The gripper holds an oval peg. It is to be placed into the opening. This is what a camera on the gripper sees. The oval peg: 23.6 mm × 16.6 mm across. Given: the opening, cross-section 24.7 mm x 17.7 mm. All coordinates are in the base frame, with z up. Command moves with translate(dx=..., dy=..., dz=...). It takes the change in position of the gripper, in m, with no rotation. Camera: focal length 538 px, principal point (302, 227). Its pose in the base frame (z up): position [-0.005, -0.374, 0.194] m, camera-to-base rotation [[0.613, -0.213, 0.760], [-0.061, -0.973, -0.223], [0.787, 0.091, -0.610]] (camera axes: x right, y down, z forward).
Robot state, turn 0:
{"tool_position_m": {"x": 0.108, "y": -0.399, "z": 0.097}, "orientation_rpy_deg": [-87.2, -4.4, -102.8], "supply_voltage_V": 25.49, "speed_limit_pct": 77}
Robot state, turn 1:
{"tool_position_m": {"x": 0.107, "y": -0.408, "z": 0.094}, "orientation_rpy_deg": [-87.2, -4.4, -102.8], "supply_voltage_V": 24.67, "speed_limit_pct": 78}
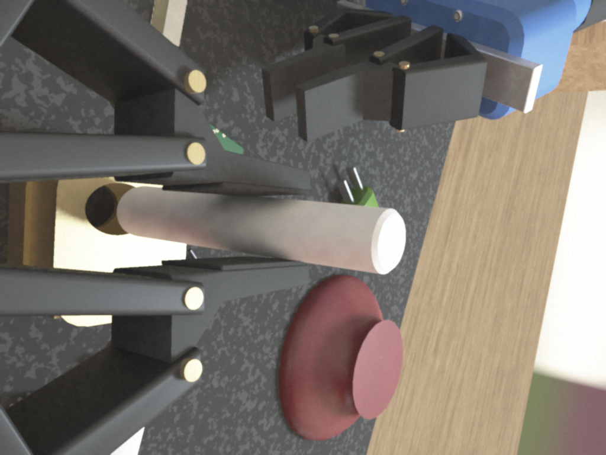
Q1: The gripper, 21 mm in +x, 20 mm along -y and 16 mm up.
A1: translate(dx=0.021, dy=-0.020, dz=0.016)
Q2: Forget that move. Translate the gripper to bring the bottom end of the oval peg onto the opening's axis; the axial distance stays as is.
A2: translate(dx=-0.002, dy=0.000, dz=0.000)
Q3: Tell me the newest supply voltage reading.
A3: 24.67 V
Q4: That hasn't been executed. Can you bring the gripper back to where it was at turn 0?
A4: translate(dx=0.001, dy=0.009, dz=0.003)
